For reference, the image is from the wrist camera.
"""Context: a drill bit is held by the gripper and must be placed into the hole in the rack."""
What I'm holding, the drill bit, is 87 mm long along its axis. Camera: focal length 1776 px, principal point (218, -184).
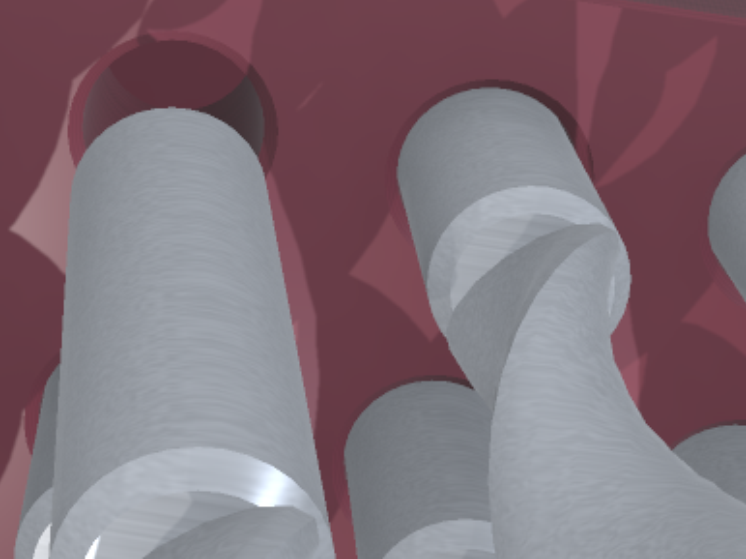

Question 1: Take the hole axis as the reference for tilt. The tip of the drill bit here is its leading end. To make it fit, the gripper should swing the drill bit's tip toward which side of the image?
Right
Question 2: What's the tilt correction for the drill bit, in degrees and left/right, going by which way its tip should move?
3° right
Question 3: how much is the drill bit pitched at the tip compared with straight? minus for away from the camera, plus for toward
+3°
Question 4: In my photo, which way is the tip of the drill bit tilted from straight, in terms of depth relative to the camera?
Toward the camera
